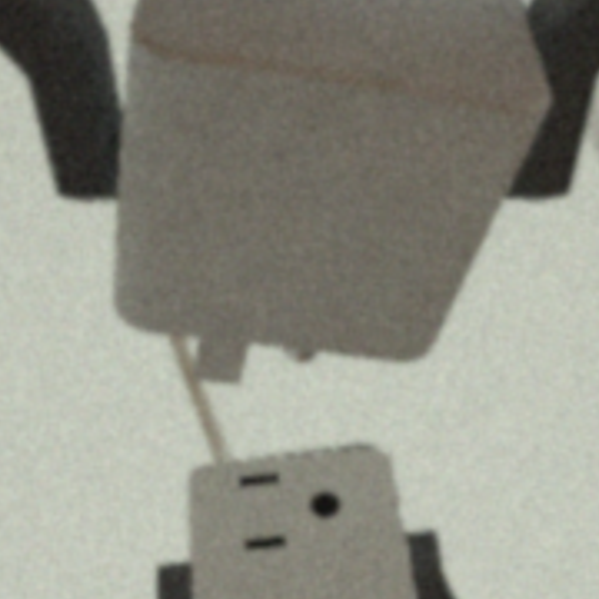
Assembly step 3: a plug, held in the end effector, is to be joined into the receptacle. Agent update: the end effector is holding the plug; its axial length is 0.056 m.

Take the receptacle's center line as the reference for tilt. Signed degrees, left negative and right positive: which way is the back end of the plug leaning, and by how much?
+11°
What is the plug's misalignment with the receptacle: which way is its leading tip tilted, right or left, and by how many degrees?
Left, 11 degrees
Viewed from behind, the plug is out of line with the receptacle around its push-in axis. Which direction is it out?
Clockwise
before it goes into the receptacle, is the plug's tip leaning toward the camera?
no
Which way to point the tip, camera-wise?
Toward the camera.
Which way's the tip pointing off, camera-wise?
Away from the camera.
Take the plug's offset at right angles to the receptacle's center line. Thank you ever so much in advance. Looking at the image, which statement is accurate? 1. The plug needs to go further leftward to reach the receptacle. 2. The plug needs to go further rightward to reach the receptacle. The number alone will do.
2
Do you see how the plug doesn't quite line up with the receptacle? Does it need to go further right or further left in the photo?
It needs to go further right.
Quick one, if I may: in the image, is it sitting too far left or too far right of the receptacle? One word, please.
left
